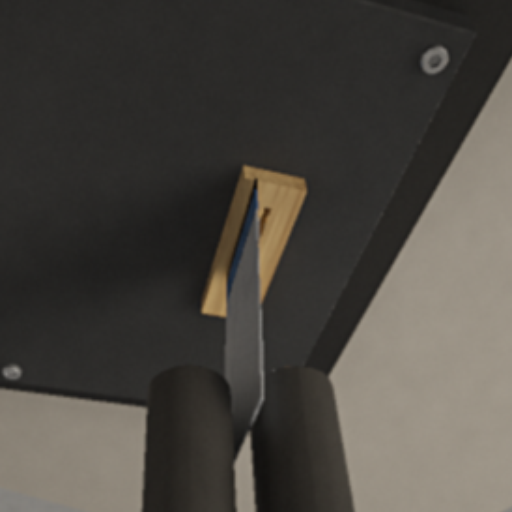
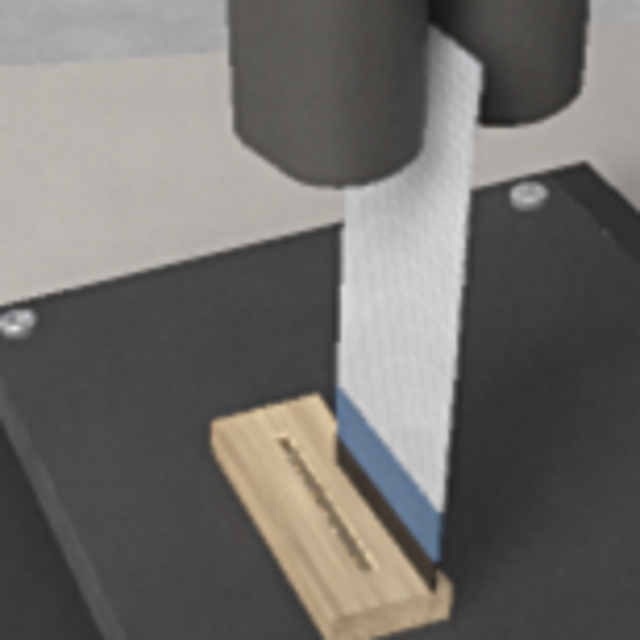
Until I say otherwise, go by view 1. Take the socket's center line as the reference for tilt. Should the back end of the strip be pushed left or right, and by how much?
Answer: Right, 3°
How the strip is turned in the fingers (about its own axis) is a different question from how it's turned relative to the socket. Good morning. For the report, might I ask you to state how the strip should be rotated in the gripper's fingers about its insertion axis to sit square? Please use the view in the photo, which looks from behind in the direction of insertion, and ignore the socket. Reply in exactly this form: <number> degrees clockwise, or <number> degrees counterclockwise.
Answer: 10 degrees counterclockwise
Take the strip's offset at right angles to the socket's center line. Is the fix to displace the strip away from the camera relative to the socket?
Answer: Yes
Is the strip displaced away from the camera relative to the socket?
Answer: No
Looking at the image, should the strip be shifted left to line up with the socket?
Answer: No
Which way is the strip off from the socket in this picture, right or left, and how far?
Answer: Left, 1 mm
